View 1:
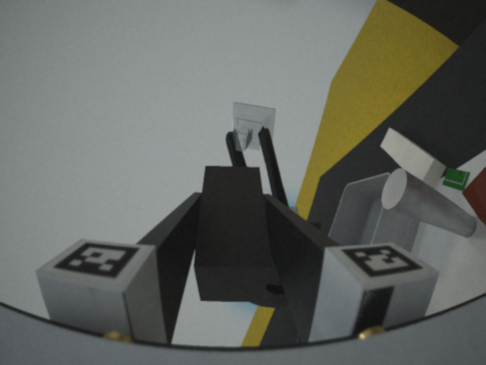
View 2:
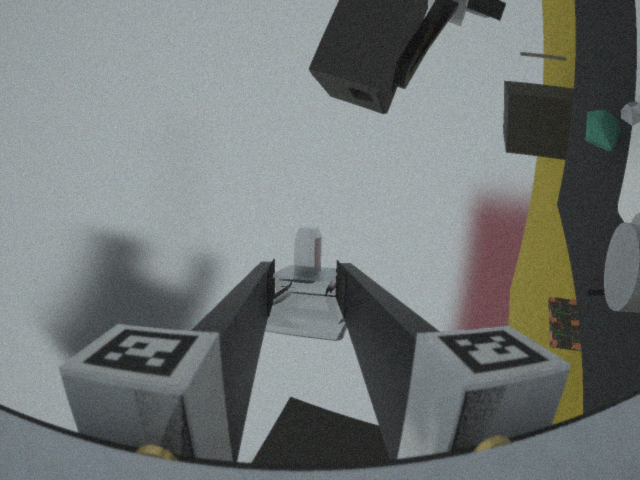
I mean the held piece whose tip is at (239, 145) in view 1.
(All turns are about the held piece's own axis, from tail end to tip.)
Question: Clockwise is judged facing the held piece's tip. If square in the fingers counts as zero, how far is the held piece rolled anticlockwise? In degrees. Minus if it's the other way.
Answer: -17
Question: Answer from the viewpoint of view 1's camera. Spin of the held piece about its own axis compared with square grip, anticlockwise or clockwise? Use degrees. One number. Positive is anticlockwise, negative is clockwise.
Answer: -17
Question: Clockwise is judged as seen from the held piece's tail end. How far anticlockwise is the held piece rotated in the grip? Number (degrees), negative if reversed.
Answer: 17
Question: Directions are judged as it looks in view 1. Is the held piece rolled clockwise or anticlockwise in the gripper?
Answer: clockwise
